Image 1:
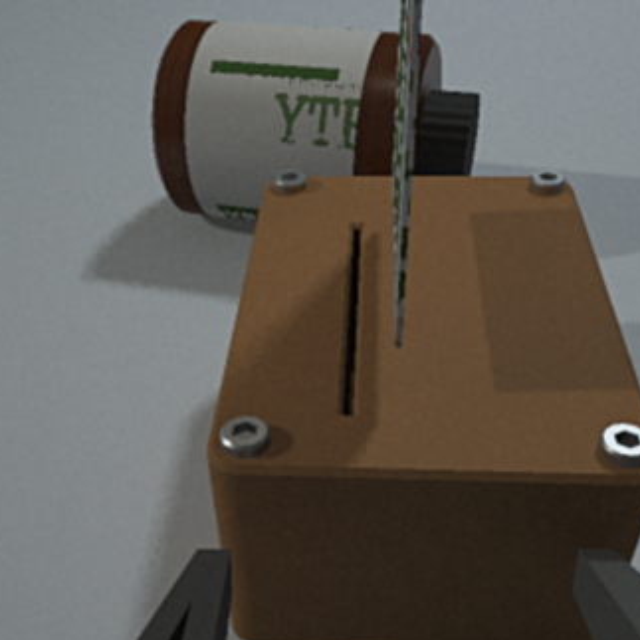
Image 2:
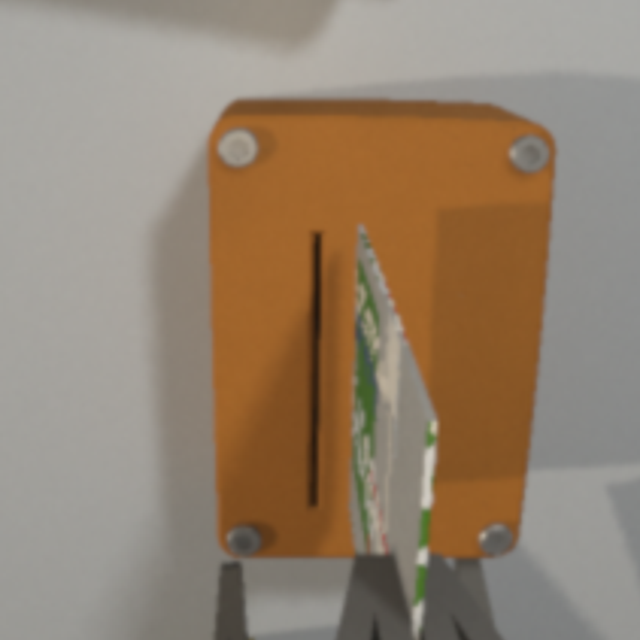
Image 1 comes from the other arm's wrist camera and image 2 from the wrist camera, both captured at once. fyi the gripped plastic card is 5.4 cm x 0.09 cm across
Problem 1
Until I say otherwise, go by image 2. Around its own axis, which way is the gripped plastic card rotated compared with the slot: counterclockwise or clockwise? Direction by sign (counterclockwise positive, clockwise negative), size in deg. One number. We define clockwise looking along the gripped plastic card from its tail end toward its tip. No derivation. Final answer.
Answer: 0
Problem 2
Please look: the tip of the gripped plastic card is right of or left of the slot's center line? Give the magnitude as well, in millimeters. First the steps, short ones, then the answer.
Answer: Tip at [356, 373], slot at [316, 378]
Gap along the axis ≈ 8.2 mm
Pushed straight in, it lands at [353, 358]
Its miss has a component of 39.5 px right
Scale that way ≈ 5.37 px/mm
Offset = 39.5 / 5.37 = 7.4 mm
Answer: right, 7.4 mm
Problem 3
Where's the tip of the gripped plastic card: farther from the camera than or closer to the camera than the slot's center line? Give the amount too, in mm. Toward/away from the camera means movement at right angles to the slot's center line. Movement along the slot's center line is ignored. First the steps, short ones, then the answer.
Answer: Image 2: tip at [356, 373], slot at [316, 378]
Image 1: tip at [396, 249], slot at [353, 305]
Let g be the gap along the axis, d the offset away from image 2's camera, and s the offset to the right in image 2
s ≈ 7.4 mm
In image 2 it looks -0.1 mm out along the axis: 0.35 g + 0.94 d - 0.05 s = -0.1
In image 1 it looks 8.9 mm out along the axis: 0.84 g - 0.54 d + 0.08 s = 8.9
Solving: g = 8.1 mm, d = -2.7 mm
Answer: closer, 2.7 mm
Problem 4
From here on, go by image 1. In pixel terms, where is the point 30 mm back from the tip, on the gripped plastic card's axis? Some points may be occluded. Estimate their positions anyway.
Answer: [406, 52]
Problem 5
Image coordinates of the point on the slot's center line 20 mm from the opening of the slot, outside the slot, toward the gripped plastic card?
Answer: [354, 191]
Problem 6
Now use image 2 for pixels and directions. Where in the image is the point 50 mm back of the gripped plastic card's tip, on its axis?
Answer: [382, 503]
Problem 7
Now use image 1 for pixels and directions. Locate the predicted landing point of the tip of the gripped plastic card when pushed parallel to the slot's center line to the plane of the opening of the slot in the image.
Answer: [394, 293]
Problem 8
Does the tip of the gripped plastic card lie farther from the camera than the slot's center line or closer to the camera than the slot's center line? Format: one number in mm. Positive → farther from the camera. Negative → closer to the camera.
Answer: 4.0
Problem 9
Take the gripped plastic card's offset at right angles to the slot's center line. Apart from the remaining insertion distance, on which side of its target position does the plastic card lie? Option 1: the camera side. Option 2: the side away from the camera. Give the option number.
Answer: 2
